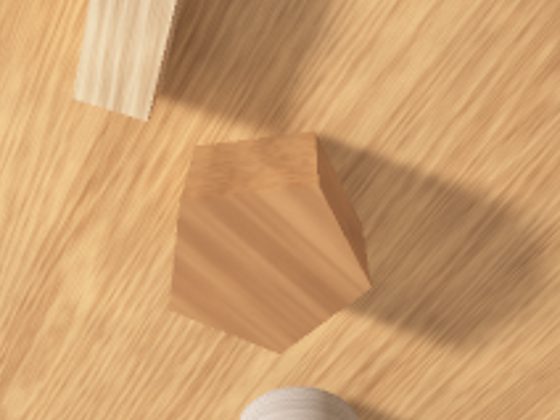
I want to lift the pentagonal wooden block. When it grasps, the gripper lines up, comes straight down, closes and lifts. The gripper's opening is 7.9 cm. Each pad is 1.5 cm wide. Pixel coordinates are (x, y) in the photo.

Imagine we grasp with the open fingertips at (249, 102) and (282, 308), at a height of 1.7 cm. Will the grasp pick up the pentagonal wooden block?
No.
